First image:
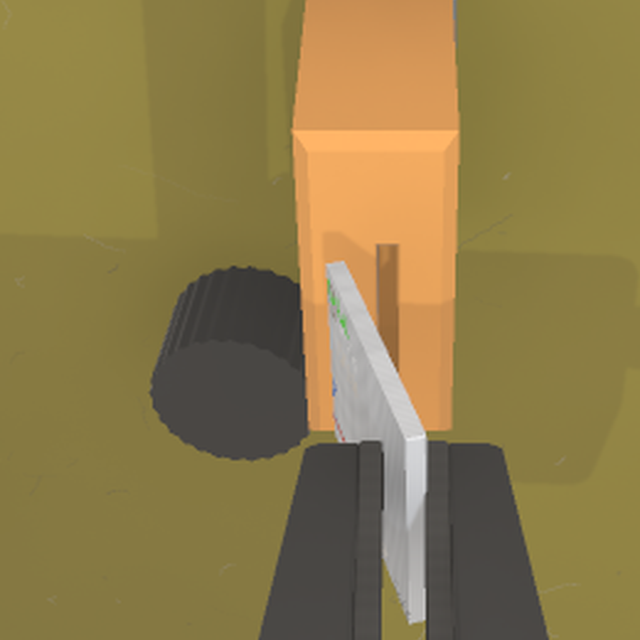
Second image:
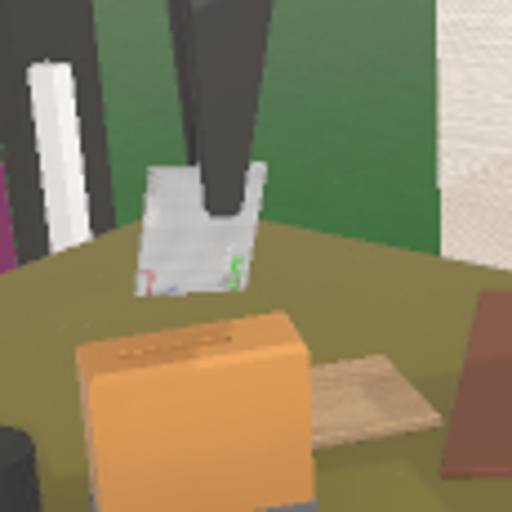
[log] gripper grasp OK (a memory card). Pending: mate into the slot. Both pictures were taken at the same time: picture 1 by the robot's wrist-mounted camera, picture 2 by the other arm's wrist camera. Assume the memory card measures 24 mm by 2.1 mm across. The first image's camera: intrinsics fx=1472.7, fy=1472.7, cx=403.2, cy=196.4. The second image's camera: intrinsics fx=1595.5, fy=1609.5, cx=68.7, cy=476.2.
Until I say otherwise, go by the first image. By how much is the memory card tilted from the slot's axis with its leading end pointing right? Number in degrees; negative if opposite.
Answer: -15.8

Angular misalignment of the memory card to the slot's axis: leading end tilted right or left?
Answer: left

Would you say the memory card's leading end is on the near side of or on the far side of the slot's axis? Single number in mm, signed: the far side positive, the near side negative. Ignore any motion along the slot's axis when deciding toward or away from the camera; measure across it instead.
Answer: -4.9

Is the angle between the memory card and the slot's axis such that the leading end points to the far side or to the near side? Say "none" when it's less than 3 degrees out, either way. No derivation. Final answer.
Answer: far side

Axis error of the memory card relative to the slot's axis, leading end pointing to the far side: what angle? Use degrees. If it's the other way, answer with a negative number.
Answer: +8.0

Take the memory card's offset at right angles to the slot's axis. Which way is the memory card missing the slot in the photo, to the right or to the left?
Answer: It's missing it to the left.

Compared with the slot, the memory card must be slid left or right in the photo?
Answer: Right
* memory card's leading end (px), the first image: (339, 349)
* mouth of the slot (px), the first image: (387, 322)
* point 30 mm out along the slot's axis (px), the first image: (385, 511)
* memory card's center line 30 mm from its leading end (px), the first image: (412, 520)
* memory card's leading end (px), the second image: (190, 290)
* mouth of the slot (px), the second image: (175, 347)
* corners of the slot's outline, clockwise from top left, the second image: (118, 354), (228, 336), (231, 341), (120, 359)
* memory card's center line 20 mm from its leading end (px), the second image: (201, 215)
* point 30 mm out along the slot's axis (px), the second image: (164, 217)
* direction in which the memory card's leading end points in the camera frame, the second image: [-0.06, 0.69, 0.72]
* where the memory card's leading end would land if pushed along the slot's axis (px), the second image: (193, 333)
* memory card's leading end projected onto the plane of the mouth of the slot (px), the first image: (341, 290)

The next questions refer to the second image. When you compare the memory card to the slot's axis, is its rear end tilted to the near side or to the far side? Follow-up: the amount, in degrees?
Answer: near side, 14.8 degrees

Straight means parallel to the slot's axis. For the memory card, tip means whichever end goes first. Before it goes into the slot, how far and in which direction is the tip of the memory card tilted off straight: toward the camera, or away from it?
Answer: 14.8° away from the camera
